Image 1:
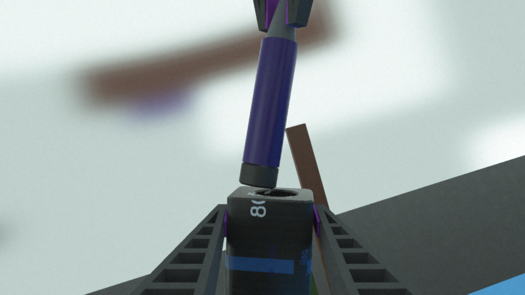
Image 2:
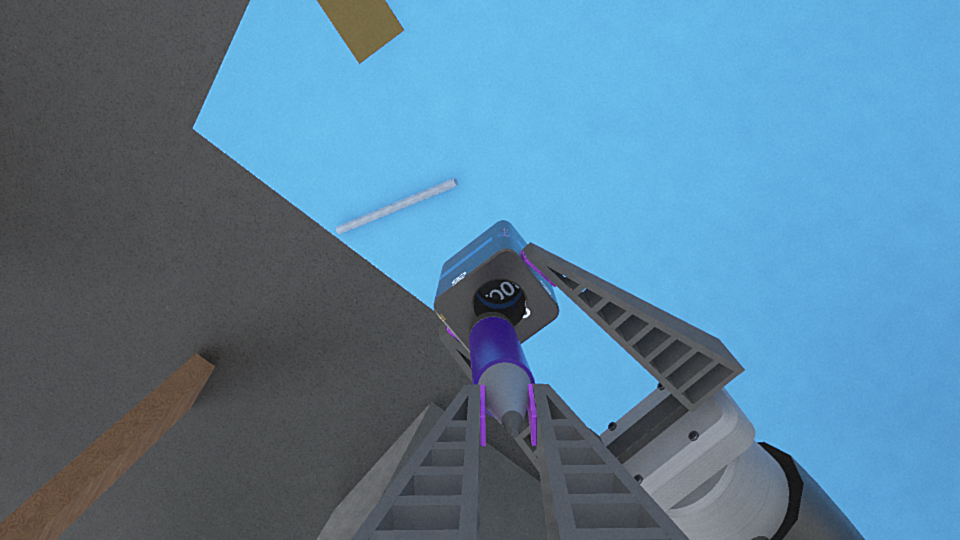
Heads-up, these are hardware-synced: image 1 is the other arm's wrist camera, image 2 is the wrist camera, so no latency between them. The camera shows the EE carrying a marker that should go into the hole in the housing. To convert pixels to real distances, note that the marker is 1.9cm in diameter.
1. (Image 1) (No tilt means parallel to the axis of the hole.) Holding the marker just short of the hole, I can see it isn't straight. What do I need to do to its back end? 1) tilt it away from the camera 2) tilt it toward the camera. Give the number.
2
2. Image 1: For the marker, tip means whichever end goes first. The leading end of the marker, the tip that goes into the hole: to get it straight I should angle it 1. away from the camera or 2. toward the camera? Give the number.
1
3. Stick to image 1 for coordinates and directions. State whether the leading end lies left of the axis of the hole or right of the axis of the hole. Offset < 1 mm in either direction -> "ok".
Left
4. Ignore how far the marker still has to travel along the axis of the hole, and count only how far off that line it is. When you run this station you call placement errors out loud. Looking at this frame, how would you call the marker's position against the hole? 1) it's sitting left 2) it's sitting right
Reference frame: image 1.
1
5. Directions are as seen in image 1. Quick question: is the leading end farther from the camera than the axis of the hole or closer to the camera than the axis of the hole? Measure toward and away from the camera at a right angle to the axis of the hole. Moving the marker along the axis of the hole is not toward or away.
Closer
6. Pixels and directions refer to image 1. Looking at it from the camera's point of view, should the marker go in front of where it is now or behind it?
behind
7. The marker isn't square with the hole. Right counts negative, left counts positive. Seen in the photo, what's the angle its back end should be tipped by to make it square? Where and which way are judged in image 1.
8°
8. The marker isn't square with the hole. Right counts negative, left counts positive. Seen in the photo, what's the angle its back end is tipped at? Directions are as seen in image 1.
-8°
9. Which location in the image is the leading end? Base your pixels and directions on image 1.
[257, 185]
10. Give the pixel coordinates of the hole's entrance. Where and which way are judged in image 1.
[276, 192]
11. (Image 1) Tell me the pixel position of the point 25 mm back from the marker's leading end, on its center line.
[265, 136]
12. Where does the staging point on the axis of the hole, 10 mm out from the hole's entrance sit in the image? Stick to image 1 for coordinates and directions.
[277, 173]
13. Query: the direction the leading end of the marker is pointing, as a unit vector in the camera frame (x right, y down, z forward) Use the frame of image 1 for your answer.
[-0.16, 0.99, -0.02]
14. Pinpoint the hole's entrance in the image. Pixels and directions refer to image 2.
[500, 305]
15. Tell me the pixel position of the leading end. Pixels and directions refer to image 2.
[491, 334]
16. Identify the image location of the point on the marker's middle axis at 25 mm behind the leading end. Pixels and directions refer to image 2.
[495, 349]
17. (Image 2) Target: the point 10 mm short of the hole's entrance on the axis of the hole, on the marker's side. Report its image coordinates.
[500, 314]
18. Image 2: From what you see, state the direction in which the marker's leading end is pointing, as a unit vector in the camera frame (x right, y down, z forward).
[-0.04, -0.13, 0.99]
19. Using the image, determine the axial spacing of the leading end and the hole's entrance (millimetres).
4
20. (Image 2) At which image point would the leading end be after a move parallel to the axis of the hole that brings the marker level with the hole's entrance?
[491, 330]
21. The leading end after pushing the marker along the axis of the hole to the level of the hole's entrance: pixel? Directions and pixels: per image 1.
[256, 193]
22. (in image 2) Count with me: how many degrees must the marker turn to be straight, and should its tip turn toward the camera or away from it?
8 degrees, toward the camera.
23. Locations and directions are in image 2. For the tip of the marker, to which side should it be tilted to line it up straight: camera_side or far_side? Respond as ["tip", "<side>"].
["tip", "camera_side"]
